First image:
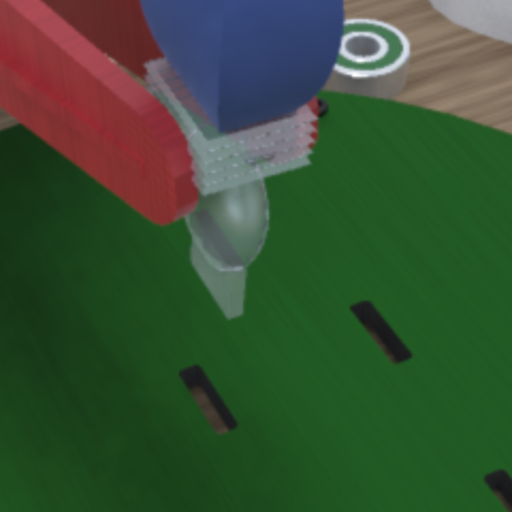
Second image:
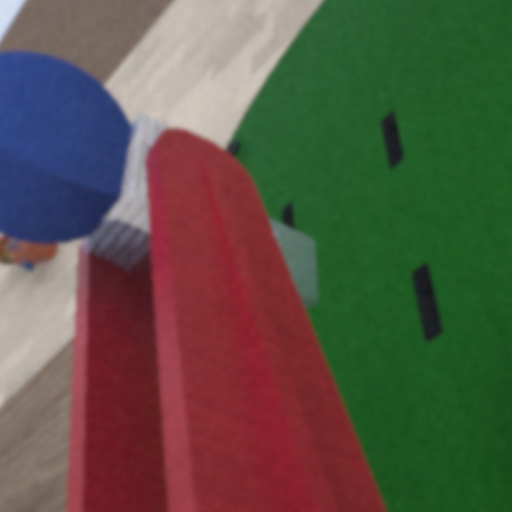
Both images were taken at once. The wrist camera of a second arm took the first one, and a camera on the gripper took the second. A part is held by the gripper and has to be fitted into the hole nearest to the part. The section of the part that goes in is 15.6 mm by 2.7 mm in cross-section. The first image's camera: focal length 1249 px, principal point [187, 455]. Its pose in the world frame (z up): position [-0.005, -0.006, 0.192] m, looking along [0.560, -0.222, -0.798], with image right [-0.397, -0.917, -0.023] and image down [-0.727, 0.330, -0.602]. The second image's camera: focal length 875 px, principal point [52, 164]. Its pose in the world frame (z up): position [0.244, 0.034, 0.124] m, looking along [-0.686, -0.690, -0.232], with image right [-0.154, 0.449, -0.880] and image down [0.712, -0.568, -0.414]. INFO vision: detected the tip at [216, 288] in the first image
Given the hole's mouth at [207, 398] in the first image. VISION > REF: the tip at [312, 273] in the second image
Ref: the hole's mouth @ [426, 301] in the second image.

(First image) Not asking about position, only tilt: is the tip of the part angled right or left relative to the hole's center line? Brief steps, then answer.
Tip at [216, 288]
50 mm back along its center line: [232, 45]
If it were straight, that would be at [214, 43]
The difference has a component of 18.0 px right
At about 6.93 px/mm, that's 18.0 / 6.93 = 2.6 mm
Its back end leans asin(2.6 / 50) = 3° that way, so its tip points left
Answer: Left

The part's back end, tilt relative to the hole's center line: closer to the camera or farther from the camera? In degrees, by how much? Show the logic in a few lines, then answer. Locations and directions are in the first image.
Tip at [216, 288]
50 mm back along its center line: [232, 45]
If it were straight, that would be at [214, 43]
The difference has a component of 2.1 px closer to the camera
At about 4.16 px/mm, that's 2.1 / 4.16 = 0.5 mm
Its back end leans asin(0.5 / 50) = 1° that way, so its tip points farther from the camera
Answer: Closer, 1°

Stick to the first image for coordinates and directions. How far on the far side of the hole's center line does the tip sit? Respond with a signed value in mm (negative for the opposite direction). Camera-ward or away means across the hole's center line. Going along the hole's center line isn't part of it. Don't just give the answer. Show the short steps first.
The first image: tip at [216, 288], hole at [207, 398]
The second image: tip at [312, 273], hole at [426, 301]
Let g be the gap along the axis, d the offset away from the first image's camera, and s the offset to the right in the first image
s ≈ 1.7 mm
In the first image it looks 19.3 mm out along the axis: 0.64 g + 0.77 d = 19.3
In the second image it looks 19.7 mm out along the axis: 0.79 g - 0.25 d + 0.56 s = 19.7
Solving: g = 25.1 mm, d = 4.2 mm
Answer: 4.2

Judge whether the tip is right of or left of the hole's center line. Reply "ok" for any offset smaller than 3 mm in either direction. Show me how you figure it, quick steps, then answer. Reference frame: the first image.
Tip at [216, 288], hole at [207, 398]
Gap along the axis ≈ 25.0 mm
Pushed straight in, it lands at [216, 381]
Its miss has a component of 9.0 px right
Scale that way ≈ 5.23 px/mm
Offset = 9.0 / 5.23 = 1.7 mm
Answer: ok

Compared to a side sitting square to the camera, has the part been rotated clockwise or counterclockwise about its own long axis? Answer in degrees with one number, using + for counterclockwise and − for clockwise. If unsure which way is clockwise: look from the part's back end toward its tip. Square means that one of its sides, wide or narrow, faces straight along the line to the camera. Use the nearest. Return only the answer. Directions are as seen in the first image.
29

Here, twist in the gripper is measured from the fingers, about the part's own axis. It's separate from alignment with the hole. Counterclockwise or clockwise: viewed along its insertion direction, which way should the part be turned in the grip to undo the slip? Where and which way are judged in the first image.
It should be turned counterclockwise in the grip.

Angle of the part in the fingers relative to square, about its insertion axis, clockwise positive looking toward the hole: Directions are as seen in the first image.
+11°

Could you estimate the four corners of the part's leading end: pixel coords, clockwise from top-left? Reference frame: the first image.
[191, 263], [204, 259], [241, 315], [228, 319]

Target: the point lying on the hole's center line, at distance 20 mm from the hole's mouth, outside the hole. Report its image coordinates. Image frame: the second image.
[344, 261]

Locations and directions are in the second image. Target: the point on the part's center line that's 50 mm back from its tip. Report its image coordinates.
[76, 165]

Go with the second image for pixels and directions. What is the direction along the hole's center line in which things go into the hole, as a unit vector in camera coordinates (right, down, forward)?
[0.88, 0.41, 0.23]

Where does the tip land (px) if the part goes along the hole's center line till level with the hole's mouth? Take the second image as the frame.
[416, 323]
